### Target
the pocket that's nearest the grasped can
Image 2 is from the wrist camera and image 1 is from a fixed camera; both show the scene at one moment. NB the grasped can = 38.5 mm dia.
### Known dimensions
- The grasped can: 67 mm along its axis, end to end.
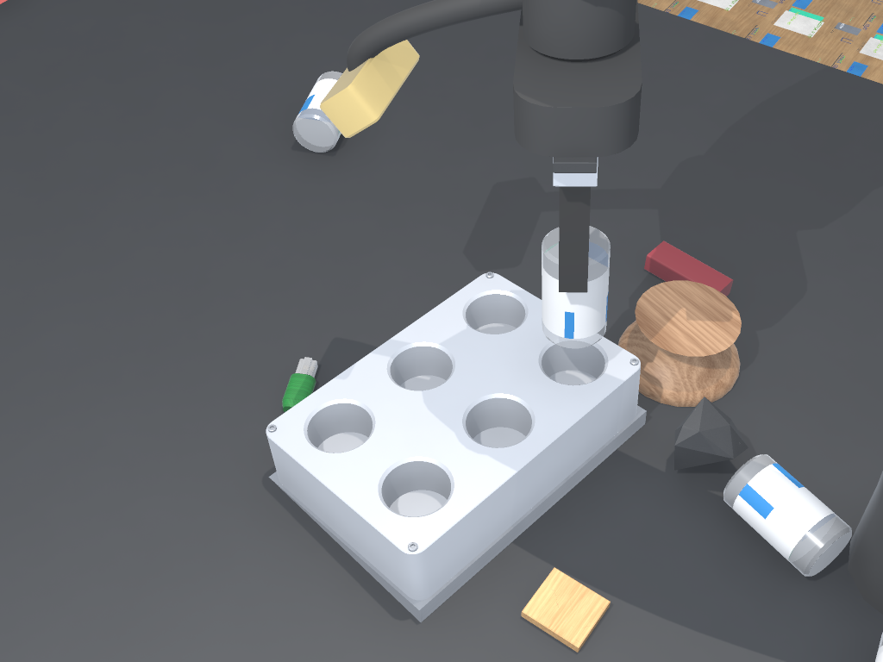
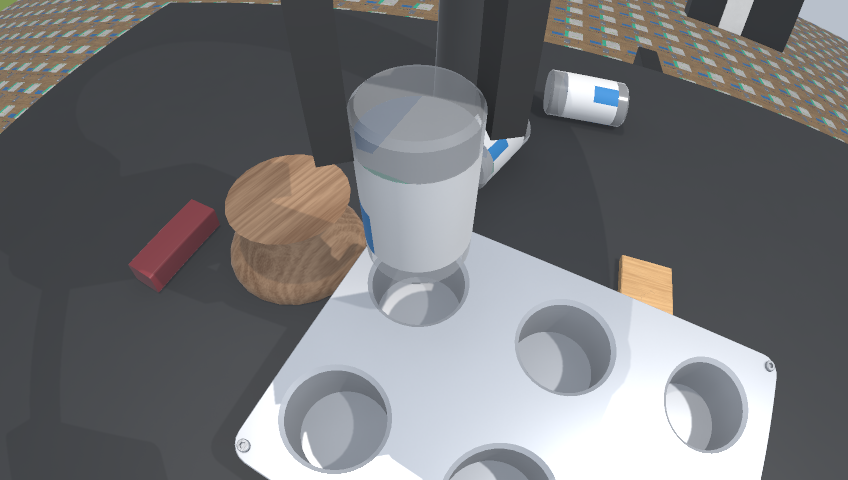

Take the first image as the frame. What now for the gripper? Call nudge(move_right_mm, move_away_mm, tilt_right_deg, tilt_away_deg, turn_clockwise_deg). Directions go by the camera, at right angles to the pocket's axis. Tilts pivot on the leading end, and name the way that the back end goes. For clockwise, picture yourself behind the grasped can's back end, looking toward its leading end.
nudge(0.0, 0.2, 0, 0, 0)
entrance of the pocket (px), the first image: (573, 360)
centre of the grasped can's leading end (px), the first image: (574, 328)
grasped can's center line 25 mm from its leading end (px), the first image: (574, 297)
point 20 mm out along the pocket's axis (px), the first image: (573, 337)
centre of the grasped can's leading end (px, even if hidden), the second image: (418, 243)
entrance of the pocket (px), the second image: (418, 280)
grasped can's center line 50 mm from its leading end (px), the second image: (417, 144)
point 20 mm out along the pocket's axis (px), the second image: (418, 254)
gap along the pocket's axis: 27.5 mm
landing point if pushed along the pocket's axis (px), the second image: (419, 280)
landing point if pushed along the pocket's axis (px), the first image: (573, 360)
